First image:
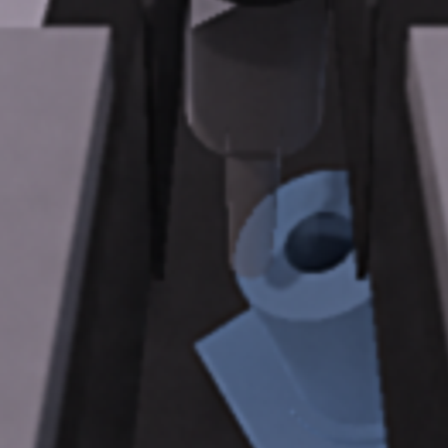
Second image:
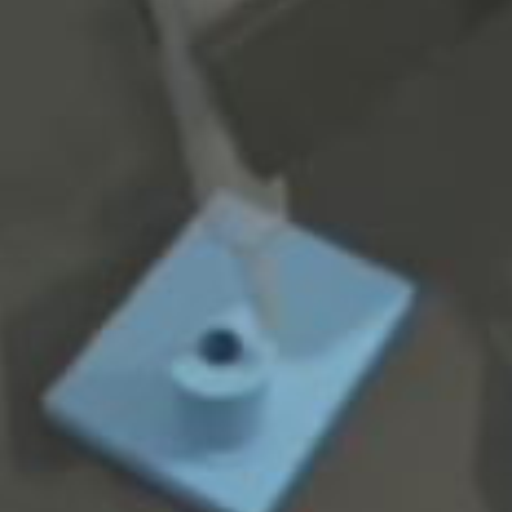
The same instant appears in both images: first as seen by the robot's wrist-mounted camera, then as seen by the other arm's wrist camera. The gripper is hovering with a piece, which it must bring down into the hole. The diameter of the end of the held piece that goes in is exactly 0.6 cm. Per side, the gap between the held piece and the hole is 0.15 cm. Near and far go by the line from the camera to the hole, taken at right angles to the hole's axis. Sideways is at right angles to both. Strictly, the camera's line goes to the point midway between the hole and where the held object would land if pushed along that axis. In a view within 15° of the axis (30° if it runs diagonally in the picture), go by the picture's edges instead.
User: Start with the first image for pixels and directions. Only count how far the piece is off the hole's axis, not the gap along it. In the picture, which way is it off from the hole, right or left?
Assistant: left

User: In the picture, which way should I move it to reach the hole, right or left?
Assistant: right

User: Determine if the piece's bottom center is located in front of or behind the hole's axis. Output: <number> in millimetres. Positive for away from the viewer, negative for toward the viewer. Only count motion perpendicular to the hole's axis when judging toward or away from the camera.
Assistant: -4.1

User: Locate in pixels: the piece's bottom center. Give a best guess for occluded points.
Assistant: [250, 261]

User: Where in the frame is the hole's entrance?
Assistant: [319, 242]

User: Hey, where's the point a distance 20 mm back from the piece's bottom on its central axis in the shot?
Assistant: [253, 141]

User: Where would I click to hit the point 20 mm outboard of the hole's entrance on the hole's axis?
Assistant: [268, 135]

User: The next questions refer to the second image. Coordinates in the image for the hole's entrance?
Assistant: [220, 346]

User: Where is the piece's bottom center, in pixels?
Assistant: [268, 333]

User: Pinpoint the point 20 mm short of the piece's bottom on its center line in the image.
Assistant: [250, 244]

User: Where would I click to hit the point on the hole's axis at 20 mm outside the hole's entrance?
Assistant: [219, 283]

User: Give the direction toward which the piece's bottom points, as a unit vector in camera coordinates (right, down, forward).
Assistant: [0.17, 0.71, 0.68]

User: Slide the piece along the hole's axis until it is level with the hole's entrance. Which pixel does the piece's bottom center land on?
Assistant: [267, 355]

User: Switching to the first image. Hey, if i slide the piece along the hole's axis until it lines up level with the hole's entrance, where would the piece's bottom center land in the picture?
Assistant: [270, 298]
